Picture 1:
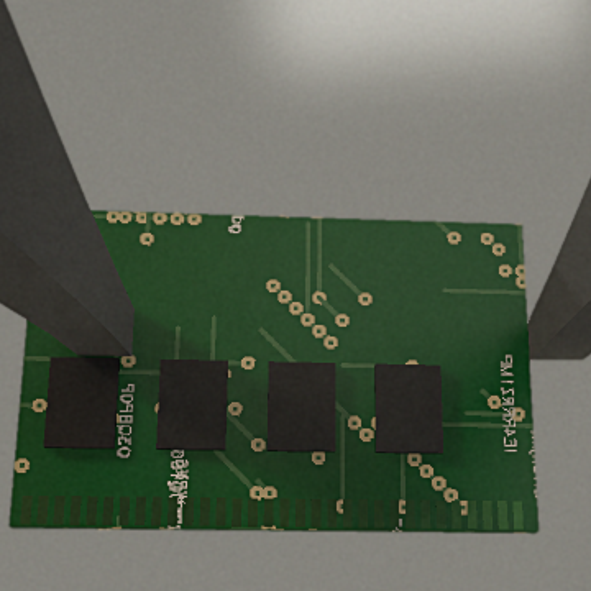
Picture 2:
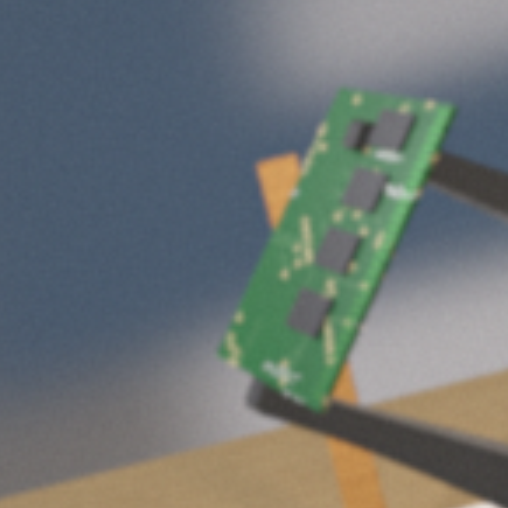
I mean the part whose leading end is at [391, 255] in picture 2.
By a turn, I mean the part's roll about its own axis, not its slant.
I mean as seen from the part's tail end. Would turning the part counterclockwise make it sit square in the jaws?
no
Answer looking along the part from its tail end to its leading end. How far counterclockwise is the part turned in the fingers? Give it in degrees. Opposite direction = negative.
+5
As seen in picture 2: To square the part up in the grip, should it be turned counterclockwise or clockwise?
counterclockwise
